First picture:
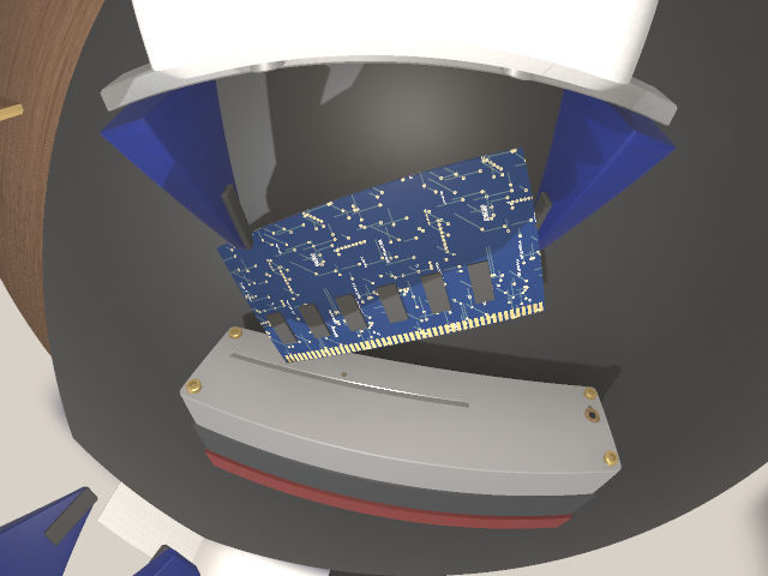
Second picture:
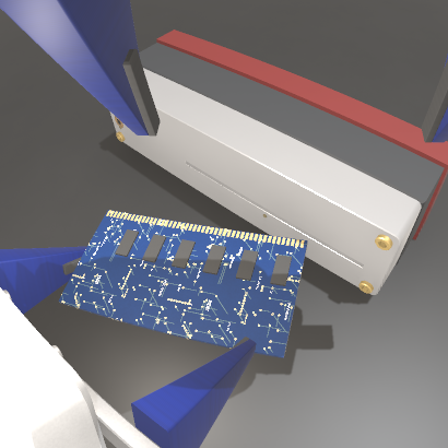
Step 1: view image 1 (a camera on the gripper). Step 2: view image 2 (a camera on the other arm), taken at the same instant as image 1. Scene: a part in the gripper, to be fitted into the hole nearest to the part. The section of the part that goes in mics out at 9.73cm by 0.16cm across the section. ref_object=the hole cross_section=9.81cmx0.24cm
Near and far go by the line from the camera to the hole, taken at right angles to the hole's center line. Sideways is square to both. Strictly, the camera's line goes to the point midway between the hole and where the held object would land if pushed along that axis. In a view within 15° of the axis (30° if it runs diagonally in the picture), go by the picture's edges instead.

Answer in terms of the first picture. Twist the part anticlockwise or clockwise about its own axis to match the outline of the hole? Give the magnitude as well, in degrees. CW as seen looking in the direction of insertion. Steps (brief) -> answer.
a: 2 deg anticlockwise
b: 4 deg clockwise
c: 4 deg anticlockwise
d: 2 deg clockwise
Across its leading end, its midline runs from [292, 361] to [537, 311]
Matched to the hole, that would run from [295, 355] to [539, 317]
So it's rolled about 4° anticlockwise
Answer: b
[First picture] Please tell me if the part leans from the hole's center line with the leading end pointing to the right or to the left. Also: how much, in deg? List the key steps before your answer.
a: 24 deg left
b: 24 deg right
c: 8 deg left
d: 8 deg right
Leading end at [404, 341]
50 mm back along its center line: [349, 205]
If it were straight, that would be at [426, 197]
The difference has a component of 76.2 px to the left
At about 3.72 px/mm, that's 76.2 / 3.72 = 20.5 mm
Its rear end leans asin(20.5 / 50) = 24° that way, so its leading end points to the right
Answer: b
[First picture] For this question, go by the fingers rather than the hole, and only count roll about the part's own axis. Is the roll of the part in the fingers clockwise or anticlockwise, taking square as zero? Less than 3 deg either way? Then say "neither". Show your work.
Across its leading end, its midline runs from [292, 361] to [537, 311]
Square in the fingers, that would run from [289, 369] to [532, 303]
So it's rolled about 6° clockwise
Answer: Clockwise
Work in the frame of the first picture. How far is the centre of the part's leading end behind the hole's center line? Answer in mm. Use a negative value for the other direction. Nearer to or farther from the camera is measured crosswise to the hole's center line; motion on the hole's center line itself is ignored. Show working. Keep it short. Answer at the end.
The first picture: leading end at [404, 341], hole at [341, 382]
The second picture: leading end at [199, 225], hole at [265, 209]
Let g be the gap along the axis, d the offset away from the first picture's camera, and s the offset to the right in the first picture
s ≈ 21.6 mm
In the first picture it looks 13.8 mm out along the axis: 0.65 g + 0.75 d - 0.1 s = 13.8
In the second picture it looks 25.5 mm out along the axis: 0.87 g + 0.4 d + 0.28 s = 25.5
Solving: g = 20.9 mm, d = 3.2 mm
Answer: 3.2
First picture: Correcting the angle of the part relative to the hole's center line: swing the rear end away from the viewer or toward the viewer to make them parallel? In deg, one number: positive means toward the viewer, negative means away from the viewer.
2
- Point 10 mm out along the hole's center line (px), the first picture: [341, 364]
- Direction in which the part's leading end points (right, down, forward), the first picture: [0.33, 0.82, 0.46]
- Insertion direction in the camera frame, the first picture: [-0.09, 0.85, 0.53]
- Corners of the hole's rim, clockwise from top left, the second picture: [188, 162], [359, 262], [358, 265], [188, 165]
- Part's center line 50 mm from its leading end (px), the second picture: [160, 325]
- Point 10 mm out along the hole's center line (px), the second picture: [250, 224]
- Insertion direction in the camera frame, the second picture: [0.57, -0.60, 0.56]
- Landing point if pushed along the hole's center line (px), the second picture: [229, 196]
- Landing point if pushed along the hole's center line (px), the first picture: [397, 381]
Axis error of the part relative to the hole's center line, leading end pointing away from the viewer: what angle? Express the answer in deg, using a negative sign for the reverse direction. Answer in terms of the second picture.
14
